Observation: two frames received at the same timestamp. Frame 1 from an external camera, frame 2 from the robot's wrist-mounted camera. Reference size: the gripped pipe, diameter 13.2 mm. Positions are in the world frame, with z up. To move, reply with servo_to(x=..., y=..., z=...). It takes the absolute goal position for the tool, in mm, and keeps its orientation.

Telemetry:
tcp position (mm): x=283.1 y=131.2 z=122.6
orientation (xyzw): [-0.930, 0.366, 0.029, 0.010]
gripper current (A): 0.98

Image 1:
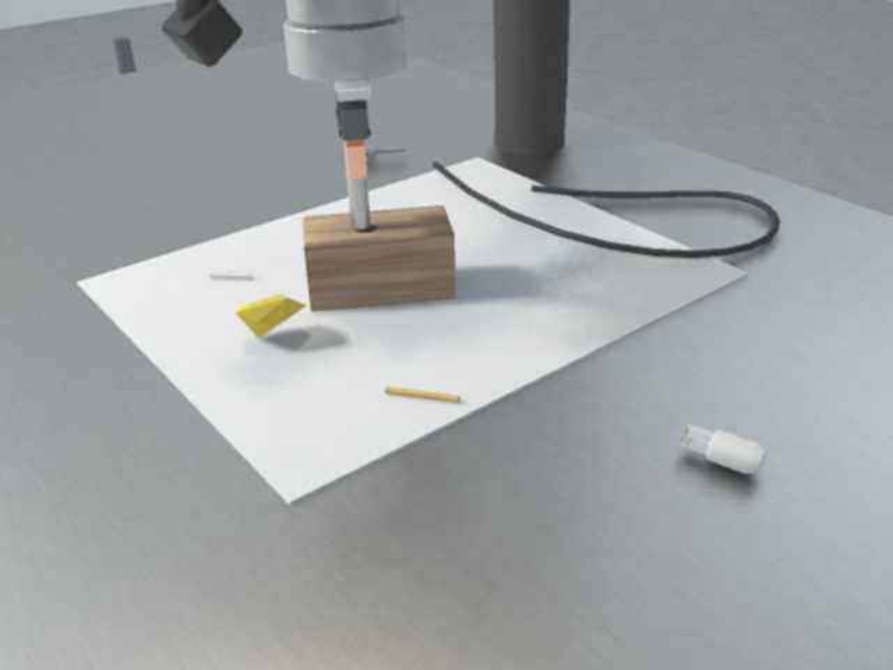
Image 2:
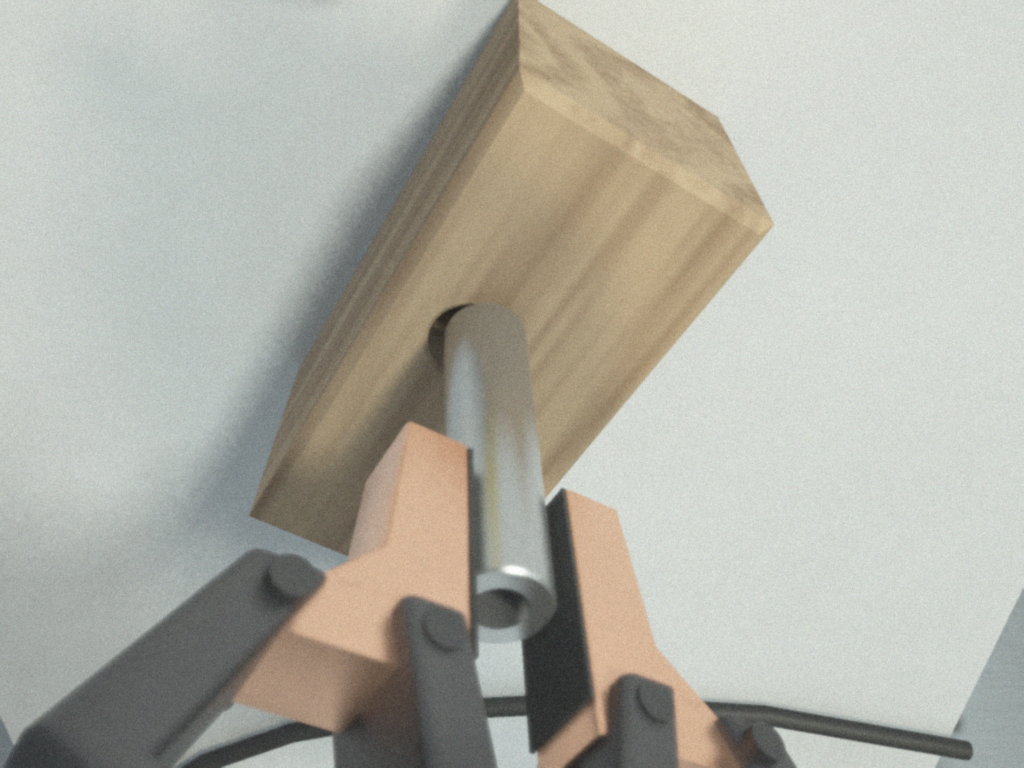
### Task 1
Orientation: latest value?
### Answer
[-0.930, 0.366, 0.029, 0.010]
